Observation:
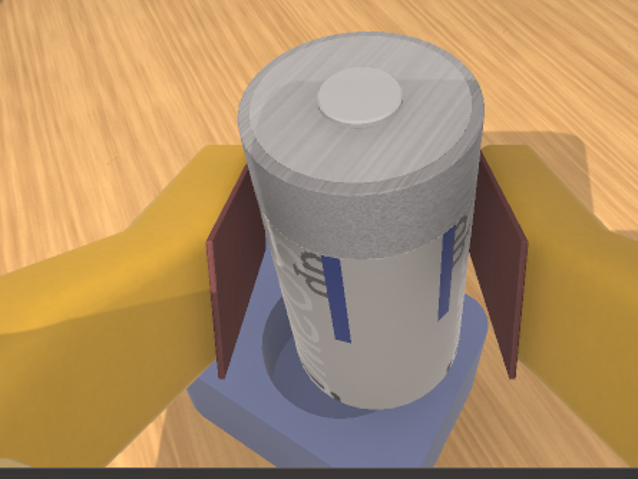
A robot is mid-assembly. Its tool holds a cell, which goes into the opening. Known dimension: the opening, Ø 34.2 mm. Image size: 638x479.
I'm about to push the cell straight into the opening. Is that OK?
Not yet. Swing the cell's back end 3° to the right, pivoting on its tip. Move the cell 7.2 mm to the left and 2.0 mm away from the viewer. Then push it straight in.
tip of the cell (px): (377, 328)
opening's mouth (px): (342, 337)
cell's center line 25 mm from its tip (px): (371, 256)
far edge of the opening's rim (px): (342, 269)
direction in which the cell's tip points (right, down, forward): [0.05, 0.71, 0.70]
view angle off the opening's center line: 28°
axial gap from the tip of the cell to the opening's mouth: 6.9 mm
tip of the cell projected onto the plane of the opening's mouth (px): (376, 345)
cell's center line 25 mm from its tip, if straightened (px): (378, 256)
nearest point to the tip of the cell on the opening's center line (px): (341, 320)
